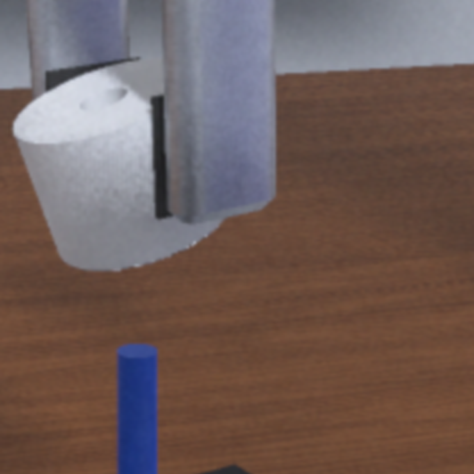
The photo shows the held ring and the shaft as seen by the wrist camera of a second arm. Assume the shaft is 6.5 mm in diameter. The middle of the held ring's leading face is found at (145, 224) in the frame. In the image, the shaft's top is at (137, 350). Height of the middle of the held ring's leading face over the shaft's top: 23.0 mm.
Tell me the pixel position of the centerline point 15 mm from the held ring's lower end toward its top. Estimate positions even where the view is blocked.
(115, 134)
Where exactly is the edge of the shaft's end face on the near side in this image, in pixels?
(137, 358)
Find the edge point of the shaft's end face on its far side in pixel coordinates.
(137, 343)
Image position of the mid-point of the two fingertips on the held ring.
(149, 190)
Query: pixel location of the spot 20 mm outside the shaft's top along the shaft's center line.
(136, 231)
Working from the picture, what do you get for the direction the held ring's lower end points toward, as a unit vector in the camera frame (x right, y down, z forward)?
[0.30, 0.82, 0.49]
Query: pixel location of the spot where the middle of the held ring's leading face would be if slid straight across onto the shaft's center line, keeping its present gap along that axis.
(136, 212)
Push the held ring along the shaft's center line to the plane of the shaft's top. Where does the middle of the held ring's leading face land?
(145, 365)
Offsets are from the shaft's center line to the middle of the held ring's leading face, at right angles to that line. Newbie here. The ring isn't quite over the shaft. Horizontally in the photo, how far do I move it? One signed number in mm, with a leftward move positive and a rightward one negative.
+1.3 mm
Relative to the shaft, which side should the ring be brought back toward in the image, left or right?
Left
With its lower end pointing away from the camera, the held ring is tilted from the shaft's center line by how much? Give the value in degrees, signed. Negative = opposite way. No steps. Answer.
9
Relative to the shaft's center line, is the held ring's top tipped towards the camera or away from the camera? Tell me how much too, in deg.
9° towards
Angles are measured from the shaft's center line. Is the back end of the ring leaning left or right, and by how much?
Left, 17°
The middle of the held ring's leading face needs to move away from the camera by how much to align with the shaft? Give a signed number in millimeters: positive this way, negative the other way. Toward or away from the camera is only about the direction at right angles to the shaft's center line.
6.6
